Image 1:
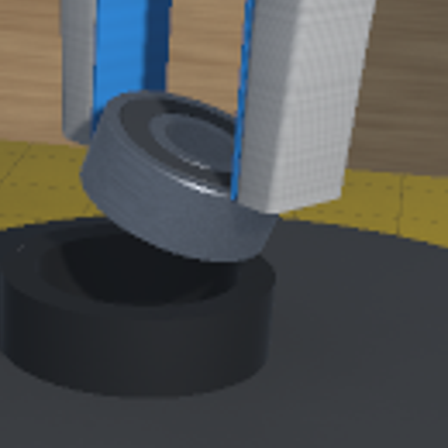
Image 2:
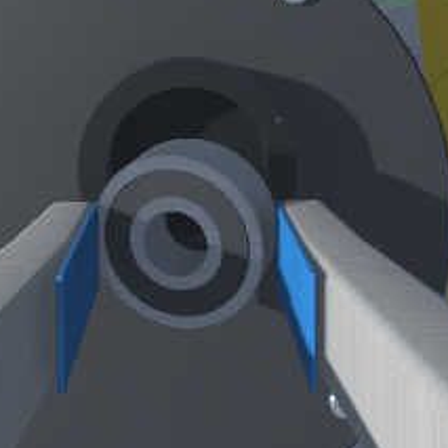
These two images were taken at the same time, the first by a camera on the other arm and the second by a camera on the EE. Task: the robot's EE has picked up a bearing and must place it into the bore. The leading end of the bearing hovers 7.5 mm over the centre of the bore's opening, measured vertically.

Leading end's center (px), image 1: [173, 204]
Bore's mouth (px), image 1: [137, 268]
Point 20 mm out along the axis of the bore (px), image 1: [145, 124]
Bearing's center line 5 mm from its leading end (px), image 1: [187, 173]
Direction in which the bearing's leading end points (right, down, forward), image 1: [-0.31, 0.76, 0.57]
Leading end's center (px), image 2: [195, 220]
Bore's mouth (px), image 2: [187, 169]
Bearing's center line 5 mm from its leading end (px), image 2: [185, 231]
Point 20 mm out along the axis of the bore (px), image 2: [187, 193]
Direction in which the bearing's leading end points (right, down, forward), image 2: [0.30, -0.15, 0.94]
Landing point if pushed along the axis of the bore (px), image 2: [194, 209]
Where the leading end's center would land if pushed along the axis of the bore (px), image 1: [170, 256]

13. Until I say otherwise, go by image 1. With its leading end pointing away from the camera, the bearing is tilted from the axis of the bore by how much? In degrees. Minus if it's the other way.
9

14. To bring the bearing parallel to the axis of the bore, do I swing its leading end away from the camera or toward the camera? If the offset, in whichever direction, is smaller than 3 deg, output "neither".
Toward

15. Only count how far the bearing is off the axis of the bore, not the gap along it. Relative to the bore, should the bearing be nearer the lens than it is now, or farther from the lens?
Nearer

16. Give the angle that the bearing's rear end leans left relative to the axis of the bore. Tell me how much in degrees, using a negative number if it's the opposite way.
-18

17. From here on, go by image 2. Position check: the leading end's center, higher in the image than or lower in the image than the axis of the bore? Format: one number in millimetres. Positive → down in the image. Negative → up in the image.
7.0

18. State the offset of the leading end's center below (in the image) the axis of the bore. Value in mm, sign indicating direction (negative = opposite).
7.0
